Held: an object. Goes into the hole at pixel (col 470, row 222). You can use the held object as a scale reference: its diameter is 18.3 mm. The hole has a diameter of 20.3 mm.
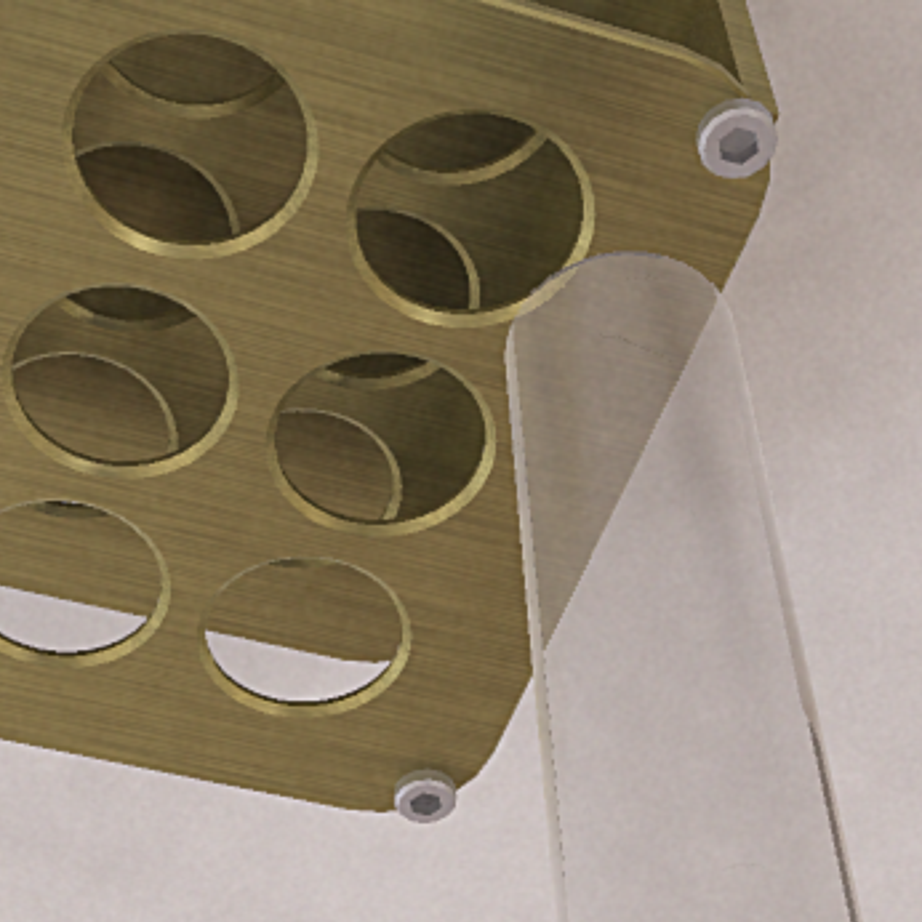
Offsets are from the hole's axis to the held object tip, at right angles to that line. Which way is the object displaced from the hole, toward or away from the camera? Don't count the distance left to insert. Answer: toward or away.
toward

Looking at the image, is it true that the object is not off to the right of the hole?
No
